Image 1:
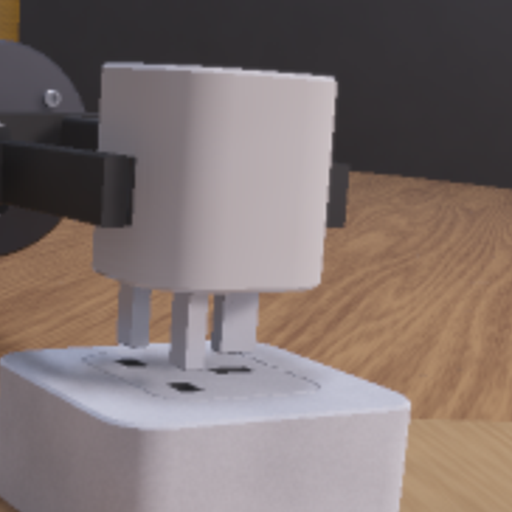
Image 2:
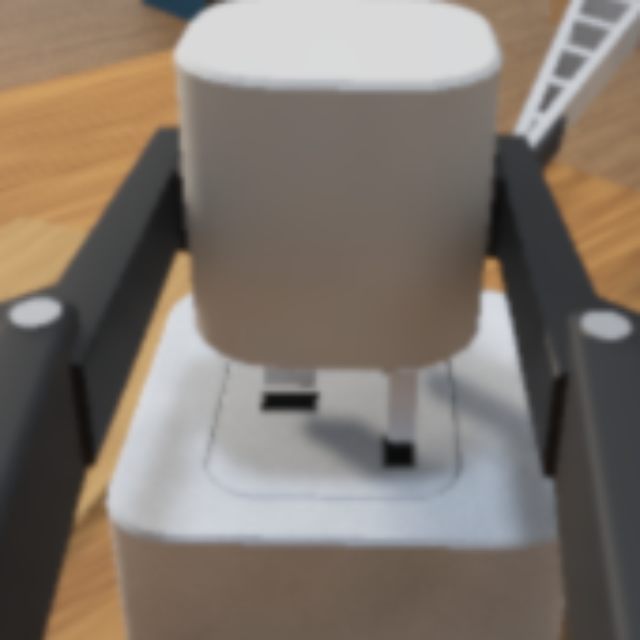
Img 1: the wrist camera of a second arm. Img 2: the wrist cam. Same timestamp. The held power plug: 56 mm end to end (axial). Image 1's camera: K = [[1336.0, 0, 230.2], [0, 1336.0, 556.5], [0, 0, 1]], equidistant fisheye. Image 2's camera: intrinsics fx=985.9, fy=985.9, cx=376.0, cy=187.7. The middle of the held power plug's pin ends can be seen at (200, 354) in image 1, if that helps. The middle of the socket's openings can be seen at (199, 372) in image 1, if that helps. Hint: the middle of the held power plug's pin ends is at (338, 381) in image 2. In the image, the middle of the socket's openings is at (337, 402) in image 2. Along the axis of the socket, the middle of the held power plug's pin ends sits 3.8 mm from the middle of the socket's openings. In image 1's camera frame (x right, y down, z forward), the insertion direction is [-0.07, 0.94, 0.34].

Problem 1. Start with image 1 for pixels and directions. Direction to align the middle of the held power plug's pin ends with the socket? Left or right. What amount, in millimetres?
0 mm
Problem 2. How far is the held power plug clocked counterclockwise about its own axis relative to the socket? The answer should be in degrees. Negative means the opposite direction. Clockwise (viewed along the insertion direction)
0
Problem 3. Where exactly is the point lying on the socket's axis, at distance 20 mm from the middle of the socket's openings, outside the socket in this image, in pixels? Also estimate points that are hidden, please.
(205, 272)
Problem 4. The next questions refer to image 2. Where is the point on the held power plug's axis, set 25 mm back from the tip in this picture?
(339, 241)
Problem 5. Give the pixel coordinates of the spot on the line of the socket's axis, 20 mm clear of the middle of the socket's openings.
(337, 294)
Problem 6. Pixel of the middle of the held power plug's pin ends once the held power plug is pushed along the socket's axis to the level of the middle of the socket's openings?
(338, 401)
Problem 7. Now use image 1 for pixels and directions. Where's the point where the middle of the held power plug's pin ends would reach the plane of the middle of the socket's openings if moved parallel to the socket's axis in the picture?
(199, 372)
